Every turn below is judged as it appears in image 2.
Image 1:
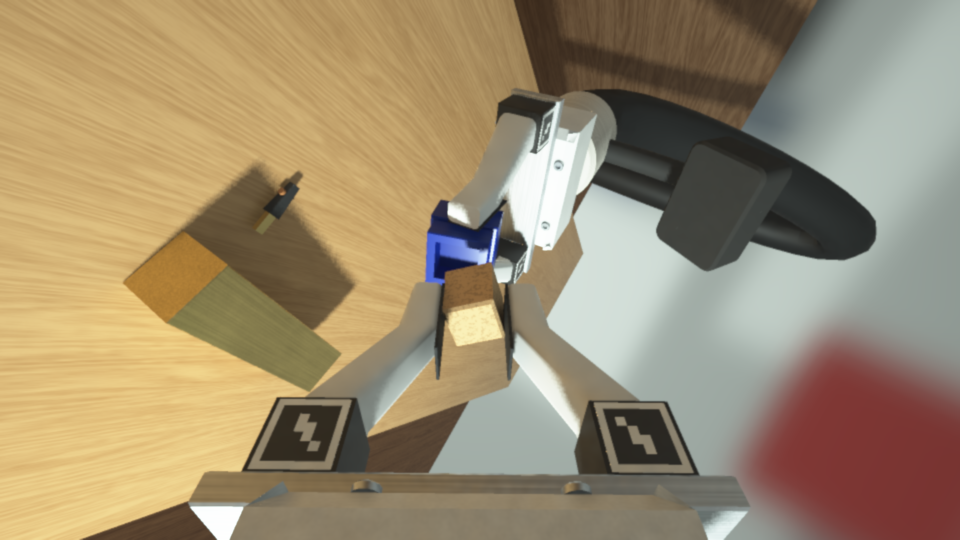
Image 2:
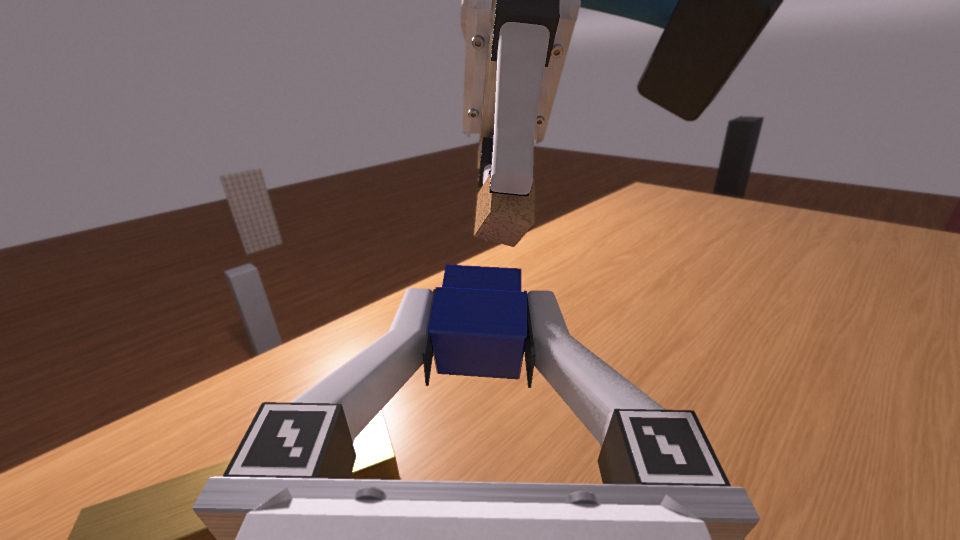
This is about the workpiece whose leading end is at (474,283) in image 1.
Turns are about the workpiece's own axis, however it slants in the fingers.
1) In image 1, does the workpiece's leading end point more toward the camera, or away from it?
Away

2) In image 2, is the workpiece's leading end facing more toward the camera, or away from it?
Toward

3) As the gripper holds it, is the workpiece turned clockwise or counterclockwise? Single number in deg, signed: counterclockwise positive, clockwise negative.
-16
